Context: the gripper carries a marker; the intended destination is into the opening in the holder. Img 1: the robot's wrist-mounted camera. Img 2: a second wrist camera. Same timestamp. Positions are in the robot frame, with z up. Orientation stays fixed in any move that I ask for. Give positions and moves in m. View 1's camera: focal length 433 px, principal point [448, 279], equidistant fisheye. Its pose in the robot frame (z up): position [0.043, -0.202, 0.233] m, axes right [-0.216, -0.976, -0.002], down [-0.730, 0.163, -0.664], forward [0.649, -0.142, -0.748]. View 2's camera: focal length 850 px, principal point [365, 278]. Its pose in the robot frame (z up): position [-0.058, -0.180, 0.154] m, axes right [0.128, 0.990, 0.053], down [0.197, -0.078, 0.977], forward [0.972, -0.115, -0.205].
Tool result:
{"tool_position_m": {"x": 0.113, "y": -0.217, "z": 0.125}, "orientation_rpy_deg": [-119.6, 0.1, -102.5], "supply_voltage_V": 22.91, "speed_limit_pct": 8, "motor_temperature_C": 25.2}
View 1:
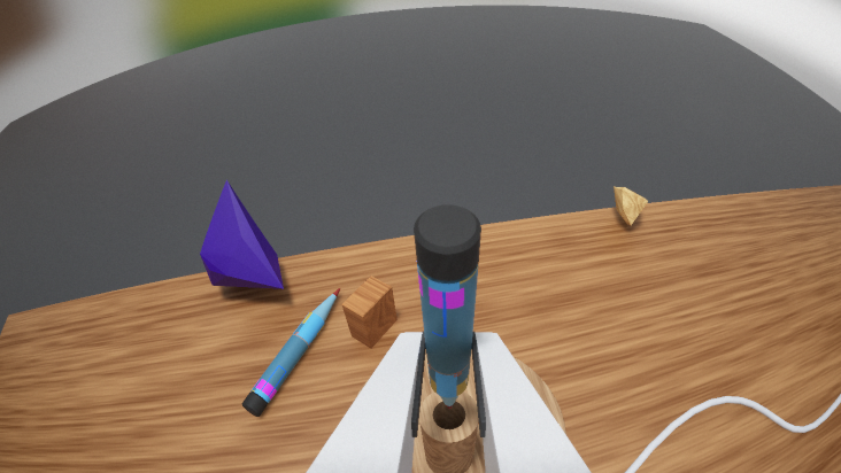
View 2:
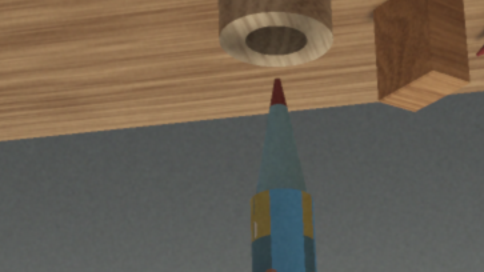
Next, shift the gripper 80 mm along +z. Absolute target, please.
{"x": 0.113, "y": -0.217, "z": 0.205}
